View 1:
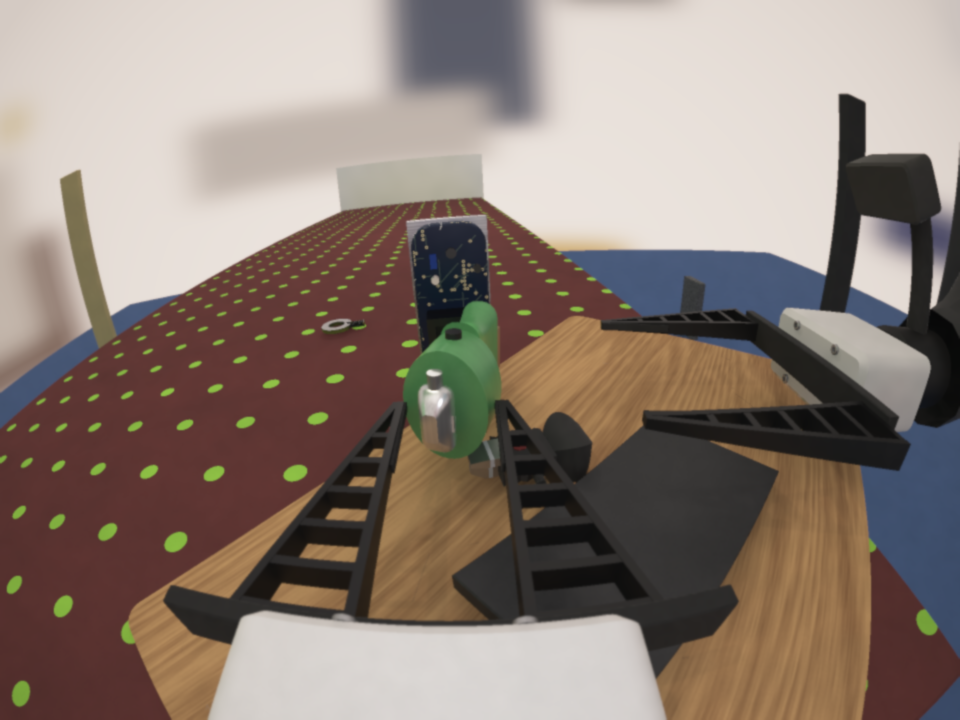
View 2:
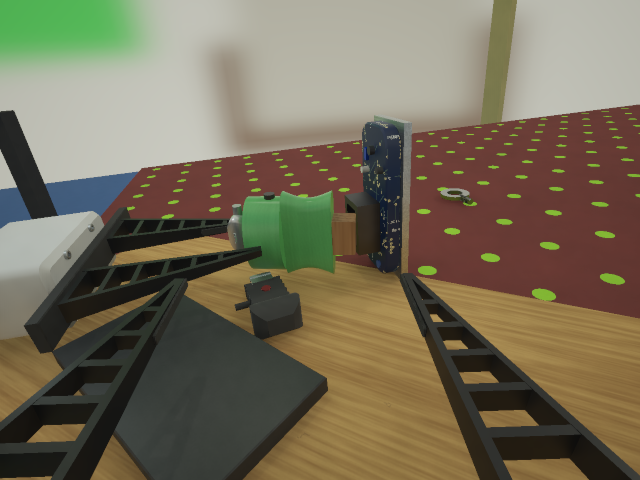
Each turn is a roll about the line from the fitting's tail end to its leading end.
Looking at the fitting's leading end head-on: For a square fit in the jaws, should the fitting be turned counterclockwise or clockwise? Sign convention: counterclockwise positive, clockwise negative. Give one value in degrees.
0
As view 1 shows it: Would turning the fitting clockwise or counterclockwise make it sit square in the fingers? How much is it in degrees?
0 deg
